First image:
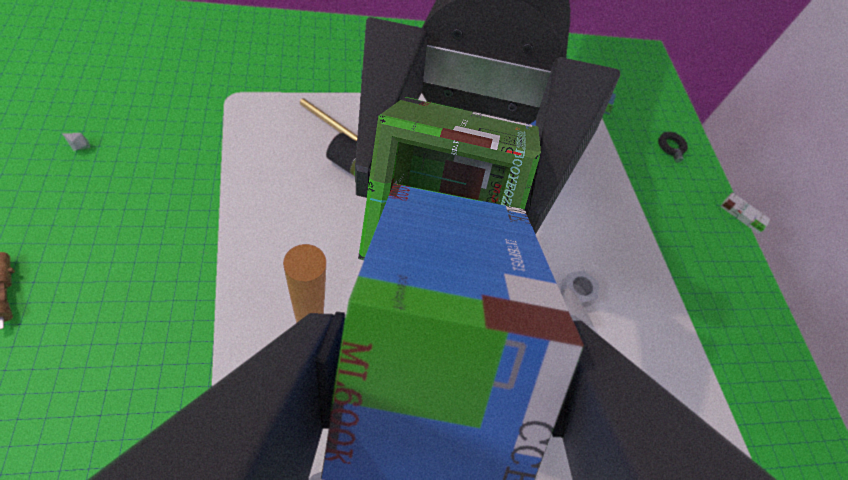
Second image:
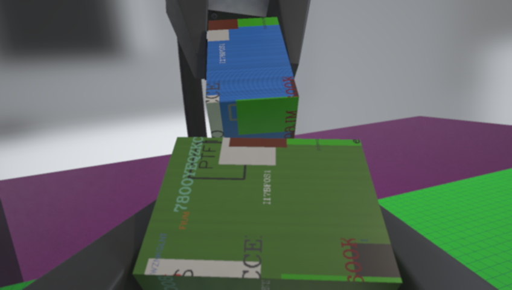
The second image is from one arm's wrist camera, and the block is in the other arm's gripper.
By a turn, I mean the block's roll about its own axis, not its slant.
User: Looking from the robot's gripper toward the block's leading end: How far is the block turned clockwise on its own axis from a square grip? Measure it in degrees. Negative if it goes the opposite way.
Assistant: 11
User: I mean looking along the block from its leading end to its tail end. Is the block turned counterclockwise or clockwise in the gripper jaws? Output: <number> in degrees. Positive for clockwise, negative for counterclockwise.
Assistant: -11
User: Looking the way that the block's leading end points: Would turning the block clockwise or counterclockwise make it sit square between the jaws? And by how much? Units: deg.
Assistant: counterclockwise, 11°
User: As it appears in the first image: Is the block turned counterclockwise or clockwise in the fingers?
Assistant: clockwise
